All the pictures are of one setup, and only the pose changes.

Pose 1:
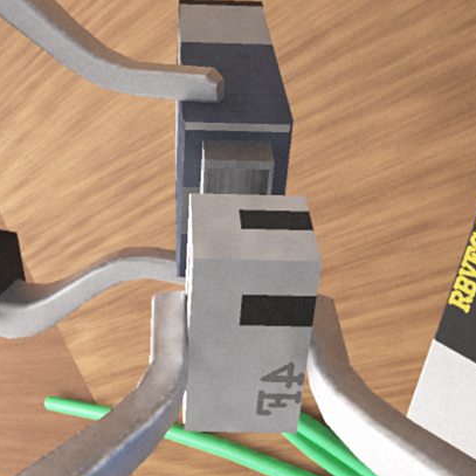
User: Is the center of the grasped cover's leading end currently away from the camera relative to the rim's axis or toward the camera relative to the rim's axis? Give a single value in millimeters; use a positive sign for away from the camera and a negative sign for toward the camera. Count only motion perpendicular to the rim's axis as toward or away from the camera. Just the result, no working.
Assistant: 0.0

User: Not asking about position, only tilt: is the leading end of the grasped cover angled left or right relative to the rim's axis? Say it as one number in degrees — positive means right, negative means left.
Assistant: 0

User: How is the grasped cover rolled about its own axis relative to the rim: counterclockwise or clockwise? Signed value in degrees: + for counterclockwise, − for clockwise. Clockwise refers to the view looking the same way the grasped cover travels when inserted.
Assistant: 0

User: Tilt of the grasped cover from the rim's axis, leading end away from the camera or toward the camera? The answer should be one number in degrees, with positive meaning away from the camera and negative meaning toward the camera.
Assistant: 0

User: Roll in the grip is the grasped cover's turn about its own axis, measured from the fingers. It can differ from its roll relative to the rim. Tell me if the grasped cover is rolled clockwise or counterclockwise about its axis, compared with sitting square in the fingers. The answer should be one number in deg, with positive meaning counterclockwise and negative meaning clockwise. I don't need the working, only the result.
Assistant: 0

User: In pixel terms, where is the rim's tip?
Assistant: x=234, y=227

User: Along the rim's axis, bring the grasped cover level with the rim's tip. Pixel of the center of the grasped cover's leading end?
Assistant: x=234, y=227

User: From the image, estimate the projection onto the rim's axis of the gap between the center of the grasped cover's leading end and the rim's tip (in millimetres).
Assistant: 16.9 mm

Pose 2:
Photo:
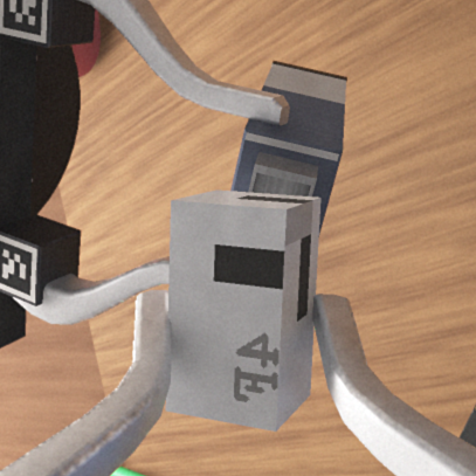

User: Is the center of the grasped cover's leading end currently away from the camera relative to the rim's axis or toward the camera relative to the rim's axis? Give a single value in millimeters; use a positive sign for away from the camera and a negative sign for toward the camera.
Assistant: -2.2

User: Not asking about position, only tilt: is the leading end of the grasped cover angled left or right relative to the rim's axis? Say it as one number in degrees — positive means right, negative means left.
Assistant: 16

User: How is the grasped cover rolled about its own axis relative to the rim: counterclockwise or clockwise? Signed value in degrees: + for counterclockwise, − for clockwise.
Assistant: 13

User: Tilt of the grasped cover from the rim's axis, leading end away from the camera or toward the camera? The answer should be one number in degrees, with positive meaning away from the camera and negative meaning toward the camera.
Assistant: 11

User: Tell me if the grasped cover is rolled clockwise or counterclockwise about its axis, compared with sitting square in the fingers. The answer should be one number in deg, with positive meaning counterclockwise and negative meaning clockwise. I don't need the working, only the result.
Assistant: 0

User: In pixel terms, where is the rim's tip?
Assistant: x=269, y=234

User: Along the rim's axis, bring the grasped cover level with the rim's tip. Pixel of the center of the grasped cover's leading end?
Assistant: x=278, y=225

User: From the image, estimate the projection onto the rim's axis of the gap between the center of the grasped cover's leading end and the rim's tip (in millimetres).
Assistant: 30.3 mm

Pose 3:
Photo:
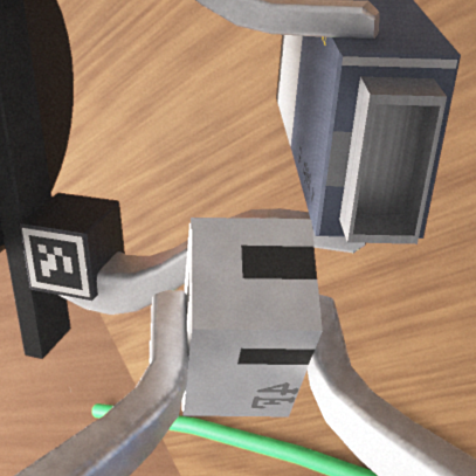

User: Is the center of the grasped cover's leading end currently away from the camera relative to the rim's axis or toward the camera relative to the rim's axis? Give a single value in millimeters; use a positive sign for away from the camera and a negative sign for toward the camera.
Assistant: 4.6

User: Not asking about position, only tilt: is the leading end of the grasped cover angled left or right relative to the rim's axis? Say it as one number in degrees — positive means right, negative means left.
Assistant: 9

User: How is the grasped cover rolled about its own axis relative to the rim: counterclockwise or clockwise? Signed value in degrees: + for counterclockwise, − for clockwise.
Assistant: 0

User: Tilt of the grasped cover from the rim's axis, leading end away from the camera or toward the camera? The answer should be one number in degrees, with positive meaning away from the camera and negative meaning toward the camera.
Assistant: -26

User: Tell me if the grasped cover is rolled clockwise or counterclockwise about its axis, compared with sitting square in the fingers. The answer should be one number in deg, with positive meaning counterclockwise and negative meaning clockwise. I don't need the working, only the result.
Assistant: 0

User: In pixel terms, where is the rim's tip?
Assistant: x=394, y=172

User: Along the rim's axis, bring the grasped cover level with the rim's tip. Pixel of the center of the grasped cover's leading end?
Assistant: x=237, y=243

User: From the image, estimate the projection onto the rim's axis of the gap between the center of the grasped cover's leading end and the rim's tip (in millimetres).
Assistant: 9.5 mm
